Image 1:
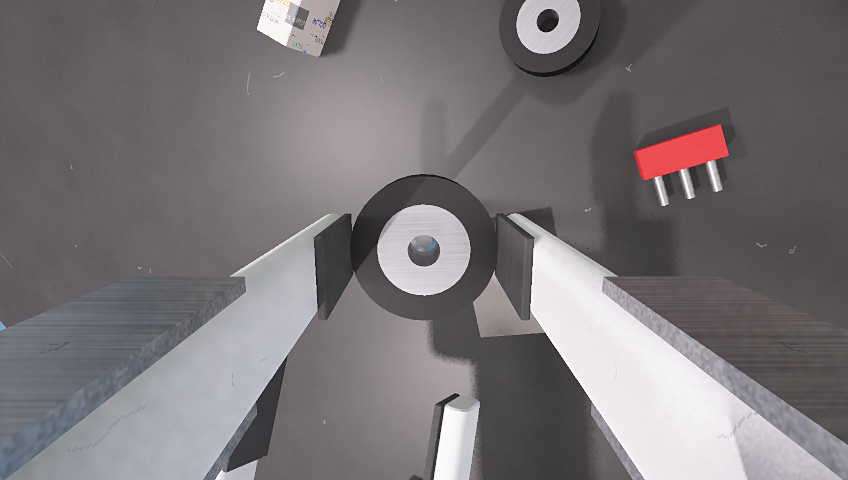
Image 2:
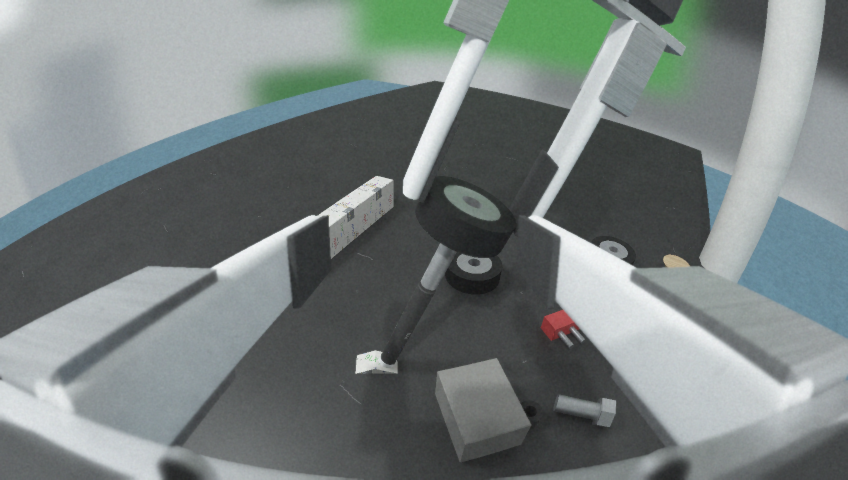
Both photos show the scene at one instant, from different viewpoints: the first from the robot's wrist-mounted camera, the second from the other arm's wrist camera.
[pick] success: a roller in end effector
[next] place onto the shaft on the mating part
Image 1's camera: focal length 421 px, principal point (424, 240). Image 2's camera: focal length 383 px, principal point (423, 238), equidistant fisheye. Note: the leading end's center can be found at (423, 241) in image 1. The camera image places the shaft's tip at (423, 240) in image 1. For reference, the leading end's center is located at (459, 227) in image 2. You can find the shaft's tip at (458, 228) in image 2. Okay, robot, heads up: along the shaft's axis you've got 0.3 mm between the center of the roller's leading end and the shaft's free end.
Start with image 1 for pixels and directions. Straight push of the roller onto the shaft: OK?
Yes. It's lined up and straight, so push it straight on.
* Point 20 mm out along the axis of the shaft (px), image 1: (424, 252)
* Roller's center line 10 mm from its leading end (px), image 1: (423, 247)
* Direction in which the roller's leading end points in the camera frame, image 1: [0.00, -0.20, 0.98]
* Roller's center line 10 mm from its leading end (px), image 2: (467, 212)
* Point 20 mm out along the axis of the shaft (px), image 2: (475, 196)
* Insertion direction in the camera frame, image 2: [-0.38, 0.78, 0.50]
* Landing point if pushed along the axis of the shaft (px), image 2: (458, 228)
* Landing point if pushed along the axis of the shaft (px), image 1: (423, 240)
